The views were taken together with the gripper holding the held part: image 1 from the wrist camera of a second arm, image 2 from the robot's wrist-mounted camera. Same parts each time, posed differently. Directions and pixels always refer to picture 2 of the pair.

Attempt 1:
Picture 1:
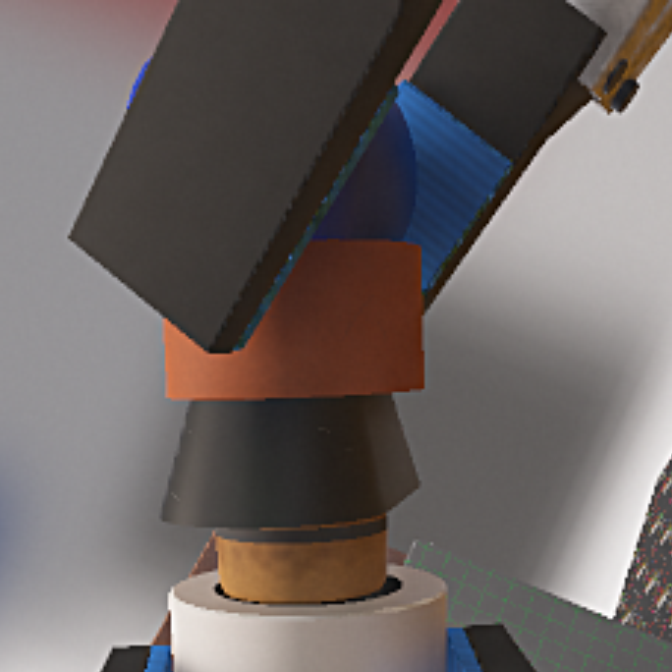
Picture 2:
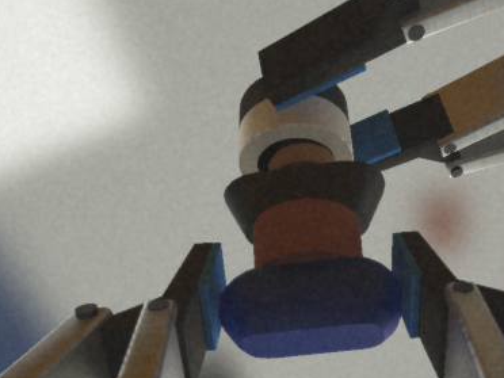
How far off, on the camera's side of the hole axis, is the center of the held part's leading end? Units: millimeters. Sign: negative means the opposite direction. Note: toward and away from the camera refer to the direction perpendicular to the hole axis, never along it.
0.2
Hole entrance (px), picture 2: (296, 165)
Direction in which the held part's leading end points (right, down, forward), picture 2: [-0.06, -0.89, 0.46]

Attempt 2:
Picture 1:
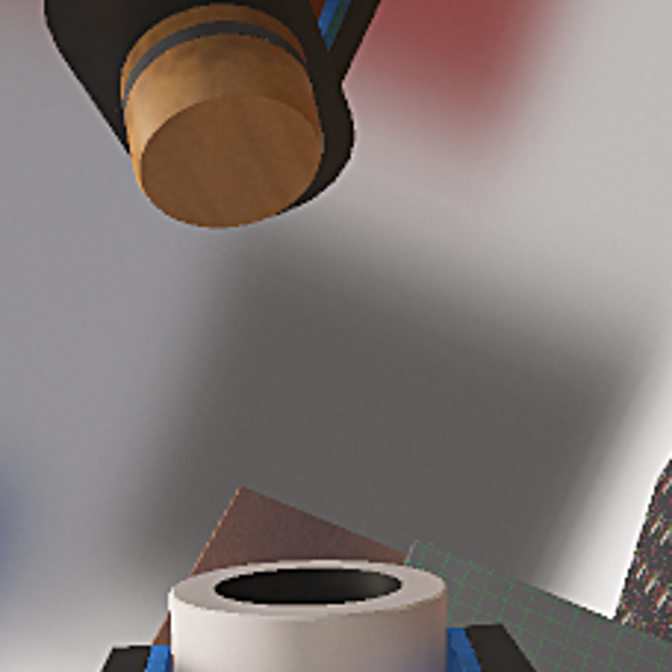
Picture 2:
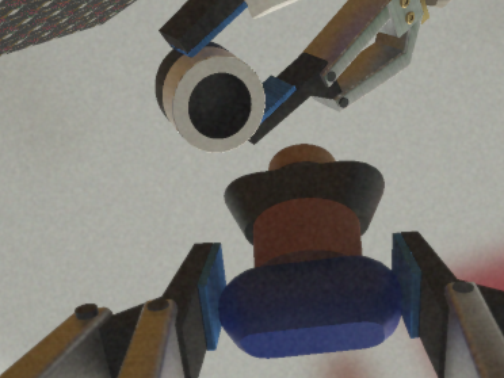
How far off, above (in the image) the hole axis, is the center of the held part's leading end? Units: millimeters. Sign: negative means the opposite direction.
-4.1
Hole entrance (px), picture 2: (220, 107)
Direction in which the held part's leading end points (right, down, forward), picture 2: [-0.06, -0.88, 0.47]
